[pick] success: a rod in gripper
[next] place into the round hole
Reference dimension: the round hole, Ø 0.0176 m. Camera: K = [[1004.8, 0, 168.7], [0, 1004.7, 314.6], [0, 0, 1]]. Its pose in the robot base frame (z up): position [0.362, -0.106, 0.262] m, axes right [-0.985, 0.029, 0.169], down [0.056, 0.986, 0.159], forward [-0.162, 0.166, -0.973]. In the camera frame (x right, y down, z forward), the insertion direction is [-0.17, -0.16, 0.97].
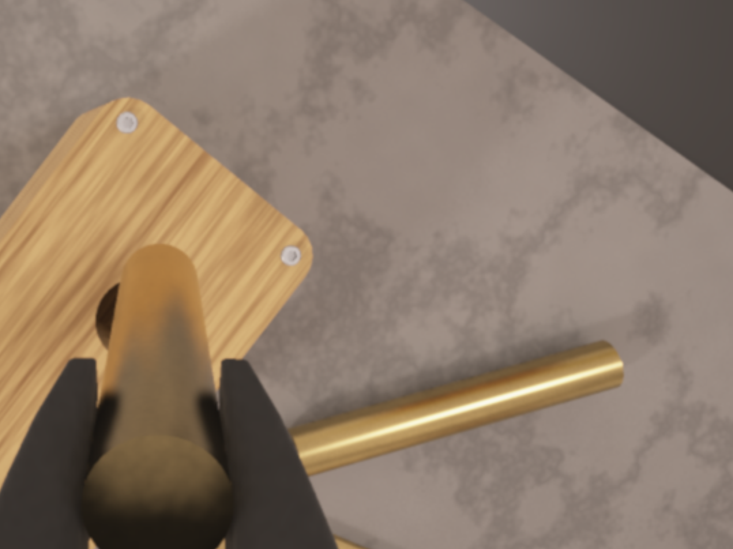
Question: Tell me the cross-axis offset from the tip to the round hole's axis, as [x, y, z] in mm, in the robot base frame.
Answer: [1.7, 10.3, 0.0]
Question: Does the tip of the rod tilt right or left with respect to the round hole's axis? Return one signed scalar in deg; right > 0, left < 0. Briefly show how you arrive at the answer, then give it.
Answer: Tip at (159, 281)
50 mm back along its center line: (158, 362)
If it were straight, that would be at (217, 328)
The difference has a component of 57.9 px left
At about 7.21 px/mm, that's 57.9 / 7.21 = 8.0 mm
Its tail end leans asin(8.0 / 50) = 9° that way, so its tip points right
Final answer: 9
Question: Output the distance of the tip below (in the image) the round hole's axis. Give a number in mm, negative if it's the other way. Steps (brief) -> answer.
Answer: Tip at (159, 281), round hole at (138, 320)
Gap along the axis ≈ 18.6 mm
Pushed straight in, it lands at (144, 269)
Its miss has a component of 50.3 px toward the top of the picture
Scale that way ≈ 4.87 px/mm
Offset = 50.3 / 4.87 = 10.3 mm
Final answer: -10.3
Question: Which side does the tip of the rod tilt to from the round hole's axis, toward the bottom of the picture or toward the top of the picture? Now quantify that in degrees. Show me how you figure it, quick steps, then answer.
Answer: Tip at (159, 281)
50 mm back along its center line: (158, 362)
If it were straight, that would be at (217, 328)
The difference has a component of 33.7 px toward the bottom of the picture
At about 7.2 px/mm, that's 33.7 / 7.2 = 4.7 mm
Its tail end leans asin(4.7 / 50) = 5° that way, so its tip points toward the top of the picture
Final answer: Up, 5°
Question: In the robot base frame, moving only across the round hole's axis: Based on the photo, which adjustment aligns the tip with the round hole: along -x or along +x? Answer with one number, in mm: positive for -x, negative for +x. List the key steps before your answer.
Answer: Move right ≈ -1.4 mm, along [-1.00, 0.03, 0.00]
Move toward the bottom of the picture ≈ 10.3 mm, along [0.03, 1.00, 0.00]
x: -1.4 × -1.0 + 10.3 × 0.03 = 1.7 mm
Final answer: -1.7
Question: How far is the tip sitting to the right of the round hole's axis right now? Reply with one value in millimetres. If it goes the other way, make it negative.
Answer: 1.4
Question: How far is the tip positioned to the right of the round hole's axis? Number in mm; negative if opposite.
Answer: 1.4
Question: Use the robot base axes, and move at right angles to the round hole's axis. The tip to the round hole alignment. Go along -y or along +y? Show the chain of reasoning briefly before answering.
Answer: Move right ≈ -1.4 mm, along [-1.00, 0.03, 0.00]
Move toward the bottom of the picture ≈ 10.3 mm, along [0.03, 1.00, 0.00]
y: -1.4 × 0.03 + 10.3 × 1.0 = 10.3 mm
Final answer: +y
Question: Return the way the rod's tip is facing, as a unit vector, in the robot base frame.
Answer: [-0.16, -0.09, -0.98]
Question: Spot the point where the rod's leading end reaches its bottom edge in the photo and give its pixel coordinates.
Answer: (159, 318)
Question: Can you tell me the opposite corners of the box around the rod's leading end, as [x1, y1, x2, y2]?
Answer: [120, 243, 197, 318]
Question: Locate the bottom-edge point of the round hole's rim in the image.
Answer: (138, 362)
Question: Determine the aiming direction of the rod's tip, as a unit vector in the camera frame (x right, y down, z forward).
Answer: [-0.01, -0.25, 0.97]
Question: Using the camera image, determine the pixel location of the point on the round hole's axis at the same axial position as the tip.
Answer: (152, 336)
